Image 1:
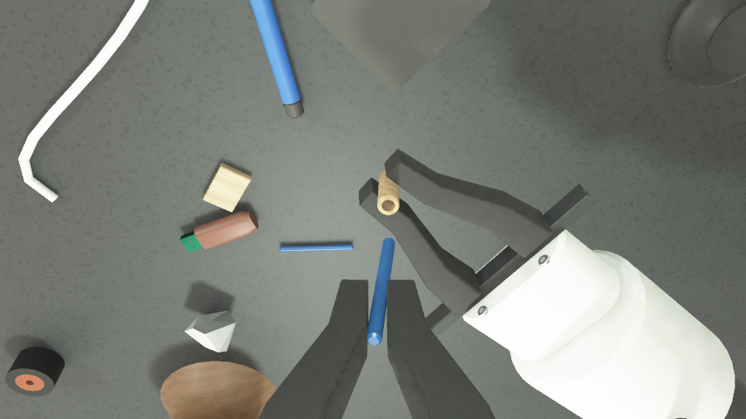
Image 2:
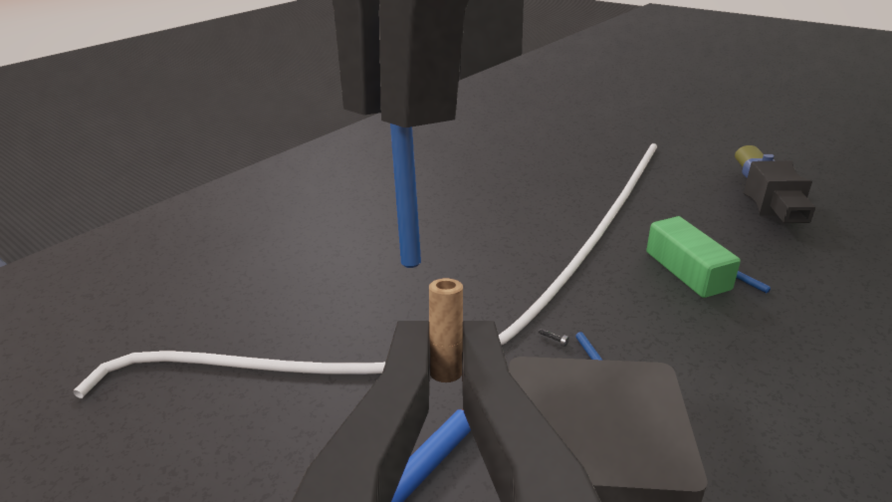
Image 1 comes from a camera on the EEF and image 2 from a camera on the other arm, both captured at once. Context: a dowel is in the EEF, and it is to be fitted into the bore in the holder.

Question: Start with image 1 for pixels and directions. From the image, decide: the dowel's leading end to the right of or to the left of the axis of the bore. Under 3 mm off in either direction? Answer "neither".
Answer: neither

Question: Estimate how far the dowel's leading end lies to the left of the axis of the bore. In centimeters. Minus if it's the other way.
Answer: -0.06

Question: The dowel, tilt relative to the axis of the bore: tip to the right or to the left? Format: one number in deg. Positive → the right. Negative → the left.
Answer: +4

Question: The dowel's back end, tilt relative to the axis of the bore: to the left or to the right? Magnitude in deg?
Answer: 4° left

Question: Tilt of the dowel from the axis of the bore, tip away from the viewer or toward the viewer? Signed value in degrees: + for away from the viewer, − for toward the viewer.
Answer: 0

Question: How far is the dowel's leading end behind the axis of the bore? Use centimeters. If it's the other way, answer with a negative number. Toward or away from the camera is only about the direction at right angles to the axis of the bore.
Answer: +1.01
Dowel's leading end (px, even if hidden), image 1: (389, 241)
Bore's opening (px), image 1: (388, 205)
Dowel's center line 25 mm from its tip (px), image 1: (382, 283)
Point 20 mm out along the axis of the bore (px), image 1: (387, 233)
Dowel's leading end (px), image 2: (411, 265)
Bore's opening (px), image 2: (445, 285)
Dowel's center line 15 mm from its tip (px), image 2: (406, 197)
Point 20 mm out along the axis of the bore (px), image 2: (445, 201)
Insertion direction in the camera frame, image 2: [0.00, 0.92, 0.39]
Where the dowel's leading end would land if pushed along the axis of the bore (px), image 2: (412, 298)
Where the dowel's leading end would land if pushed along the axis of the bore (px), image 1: (389, 230)

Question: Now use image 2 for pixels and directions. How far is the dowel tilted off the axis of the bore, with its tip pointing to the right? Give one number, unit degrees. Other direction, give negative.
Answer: +3

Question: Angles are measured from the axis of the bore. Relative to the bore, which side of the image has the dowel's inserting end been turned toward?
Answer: Right
